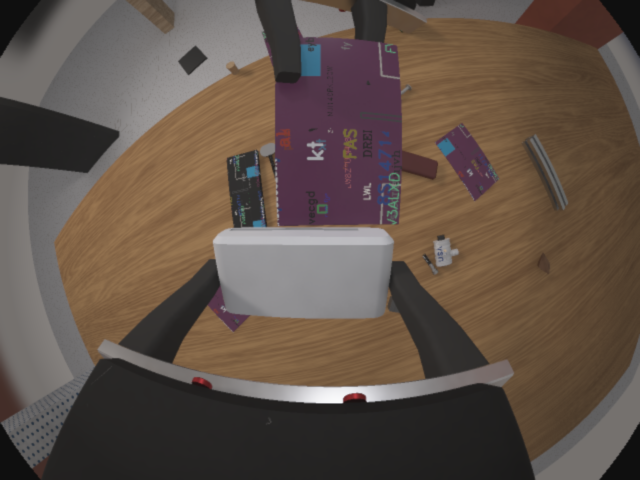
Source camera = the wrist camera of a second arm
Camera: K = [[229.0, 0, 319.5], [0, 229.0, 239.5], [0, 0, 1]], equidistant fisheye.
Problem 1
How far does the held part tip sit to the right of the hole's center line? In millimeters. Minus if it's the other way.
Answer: +20.8
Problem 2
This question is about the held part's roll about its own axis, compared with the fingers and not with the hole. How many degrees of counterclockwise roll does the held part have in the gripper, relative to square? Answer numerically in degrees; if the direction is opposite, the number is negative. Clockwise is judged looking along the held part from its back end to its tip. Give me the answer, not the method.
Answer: -19
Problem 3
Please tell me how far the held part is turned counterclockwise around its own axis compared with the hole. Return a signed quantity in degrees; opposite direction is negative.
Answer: +5
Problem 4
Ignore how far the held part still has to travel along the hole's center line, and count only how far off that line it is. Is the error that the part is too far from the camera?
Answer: Yes
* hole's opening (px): (291, 229)
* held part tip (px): (340, 224)
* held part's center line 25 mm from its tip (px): (340, 166)
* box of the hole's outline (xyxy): [229, 228, 358, 230]
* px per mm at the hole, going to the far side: 0.7
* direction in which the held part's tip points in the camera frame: [0.01, 0.95, 0.30]
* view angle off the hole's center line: 75°
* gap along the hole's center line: 1.1 mm
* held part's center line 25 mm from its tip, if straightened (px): (340, 166)
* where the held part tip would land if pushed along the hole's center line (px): (340, 227)
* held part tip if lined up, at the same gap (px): (291, 226)
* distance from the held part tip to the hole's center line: 20.9 mm
